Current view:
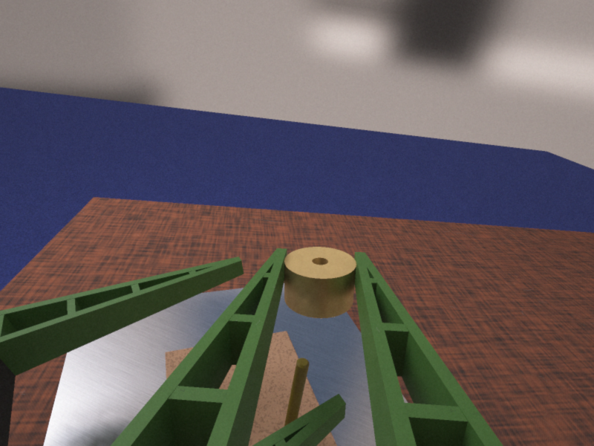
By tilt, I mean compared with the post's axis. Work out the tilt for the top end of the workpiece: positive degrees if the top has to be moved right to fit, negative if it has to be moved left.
+8°
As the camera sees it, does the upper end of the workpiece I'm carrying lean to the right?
No
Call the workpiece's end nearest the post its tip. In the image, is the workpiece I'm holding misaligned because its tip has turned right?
Yes
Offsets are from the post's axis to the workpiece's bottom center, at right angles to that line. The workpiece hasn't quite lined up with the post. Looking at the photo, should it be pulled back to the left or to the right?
It should be pulled back to the left.
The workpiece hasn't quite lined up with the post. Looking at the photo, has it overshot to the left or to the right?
It has overshot to the right.
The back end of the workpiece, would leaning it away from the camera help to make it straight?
No
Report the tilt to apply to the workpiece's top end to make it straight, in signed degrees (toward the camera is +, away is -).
+6°
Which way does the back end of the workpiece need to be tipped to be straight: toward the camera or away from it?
The back end needs to be tipped toward the camera.
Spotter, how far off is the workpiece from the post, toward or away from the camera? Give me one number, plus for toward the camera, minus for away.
-3.0 mm
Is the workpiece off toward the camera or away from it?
away
